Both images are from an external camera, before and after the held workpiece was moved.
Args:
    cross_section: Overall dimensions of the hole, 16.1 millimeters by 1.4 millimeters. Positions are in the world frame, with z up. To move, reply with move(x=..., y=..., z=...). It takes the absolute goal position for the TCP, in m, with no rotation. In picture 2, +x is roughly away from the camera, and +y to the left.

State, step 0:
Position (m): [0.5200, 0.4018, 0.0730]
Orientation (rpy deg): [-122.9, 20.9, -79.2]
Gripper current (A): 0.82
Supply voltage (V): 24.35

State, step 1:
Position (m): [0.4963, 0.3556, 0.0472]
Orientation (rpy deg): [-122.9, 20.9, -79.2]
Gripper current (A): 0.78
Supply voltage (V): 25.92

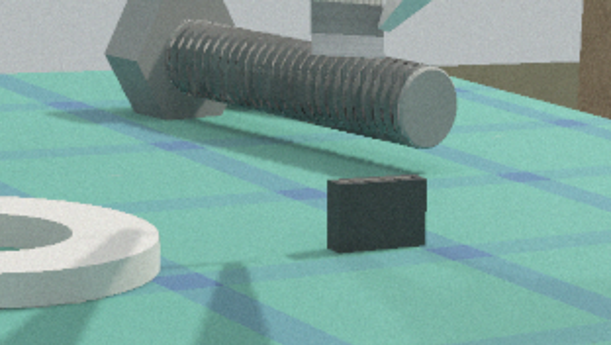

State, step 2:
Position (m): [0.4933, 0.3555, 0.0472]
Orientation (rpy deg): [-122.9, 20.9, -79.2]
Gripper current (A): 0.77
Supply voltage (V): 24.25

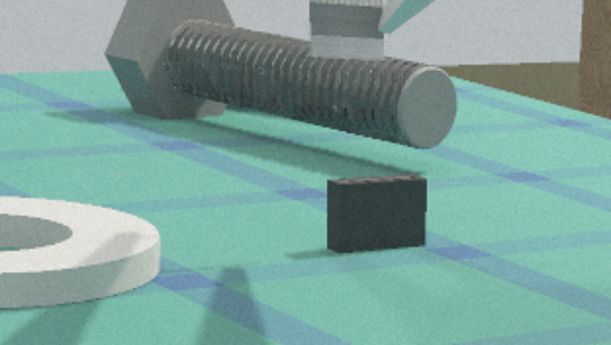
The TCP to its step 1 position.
move(x=0.4963, y=0.3556, z=0.0472)
